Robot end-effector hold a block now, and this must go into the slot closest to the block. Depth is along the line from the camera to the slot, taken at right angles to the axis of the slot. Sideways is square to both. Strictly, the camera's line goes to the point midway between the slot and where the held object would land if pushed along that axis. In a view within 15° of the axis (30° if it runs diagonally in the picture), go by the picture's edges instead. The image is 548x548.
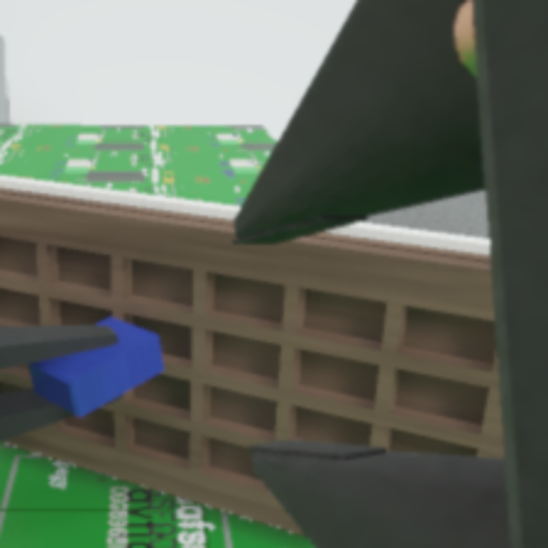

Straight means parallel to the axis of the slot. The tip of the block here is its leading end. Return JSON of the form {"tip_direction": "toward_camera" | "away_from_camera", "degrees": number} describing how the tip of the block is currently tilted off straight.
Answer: {"tip_direction": "toward_camera", "degrees": 21}
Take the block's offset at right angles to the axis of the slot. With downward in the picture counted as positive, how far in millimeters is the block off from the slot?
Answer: -3 mm
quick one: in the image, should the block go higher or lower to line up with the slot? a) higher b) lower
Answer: b
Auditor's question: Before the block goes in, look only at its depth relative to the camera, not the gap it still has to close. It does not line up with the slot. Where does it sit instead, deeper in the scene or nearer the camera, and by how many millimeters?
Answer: Deeper in the scene, 3 mm
